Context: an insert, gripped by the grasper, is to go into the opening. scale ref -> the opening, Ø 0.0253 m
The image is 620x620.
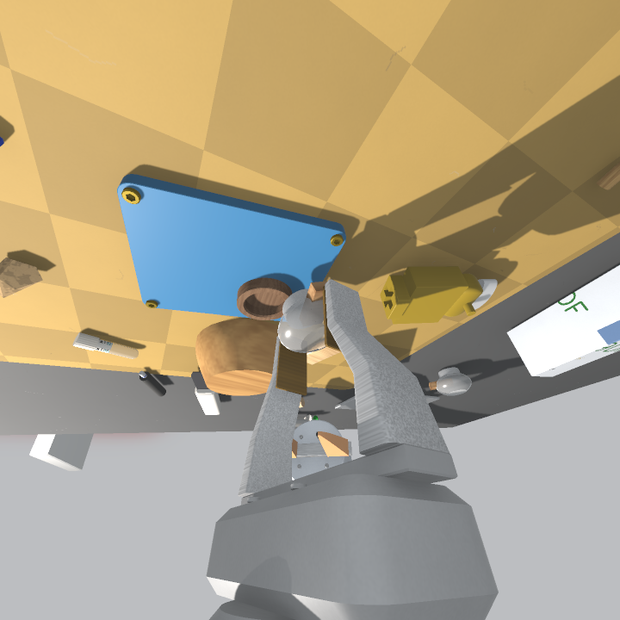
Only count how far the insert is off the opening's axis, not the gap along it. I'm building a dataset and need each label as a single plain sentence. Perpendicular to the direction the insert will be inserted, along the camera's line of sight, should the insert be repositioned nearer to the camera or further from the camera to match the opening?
It should be repositioned further from the camera.
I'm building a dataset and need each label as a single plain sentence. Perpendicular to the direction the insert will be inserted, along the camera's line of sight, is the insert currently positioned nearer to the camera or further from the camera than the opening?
It is positioned nearer to the camera.
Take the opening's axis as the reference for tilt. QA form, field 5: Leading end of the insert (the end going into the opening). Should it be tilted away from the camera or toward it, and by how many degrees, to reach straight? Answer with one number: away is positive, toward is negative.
-5°
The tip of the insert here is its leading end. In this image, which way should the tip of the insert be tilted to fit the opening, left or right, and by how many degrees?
Right, 18 degrees
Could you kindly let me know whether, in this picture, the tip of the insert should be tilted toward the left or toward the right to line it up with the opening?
The tip should be tilted toward the right.
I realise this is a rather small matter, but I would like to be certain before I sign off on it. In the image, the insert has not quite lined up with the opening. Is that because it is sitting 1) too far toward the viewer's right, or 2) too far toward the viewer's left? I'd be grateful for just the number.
1
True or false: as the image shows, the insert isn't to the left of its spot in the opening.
True
